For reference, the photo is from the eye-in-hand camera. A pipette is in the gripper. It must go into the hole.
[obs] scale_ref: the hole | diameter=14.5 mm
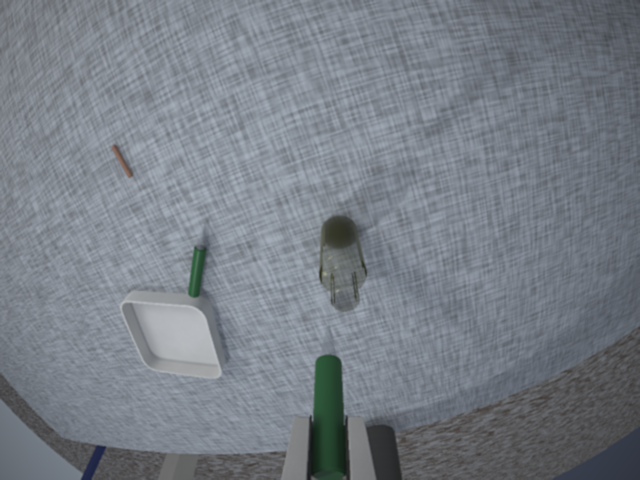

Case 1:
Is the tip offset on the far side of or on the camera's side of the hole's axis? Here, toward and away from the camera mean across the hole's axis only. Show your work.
Tip at (328, 326), hole at (345, 300)
Gap along the axis ≈ 27.6 mm
Pushed straight in, it lands at (328, 297)
Its miss has a component of 3.7 px towards the camera
Scale that way ≈ 1.28 px/mm
Offset = 3.7 / 1.28 = 2.9 mm
So: camera's side

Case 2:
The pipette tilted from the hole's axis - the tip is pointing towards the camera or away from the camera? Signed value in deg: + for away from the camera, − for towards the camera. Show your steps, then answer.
If it were straight, the pipette would be seen about 41° from end-on
It's seen about 41° from end-on
Its back end leans 41 - 41 = 0°
So: 0
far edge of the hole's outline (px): (345, 309)
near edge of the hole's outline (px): (345, 291)
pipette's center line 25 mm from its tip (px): (328, 358)
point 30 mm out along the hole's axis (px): (347, 332)
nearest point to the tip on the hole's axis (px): (347, 329)
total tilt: 0°
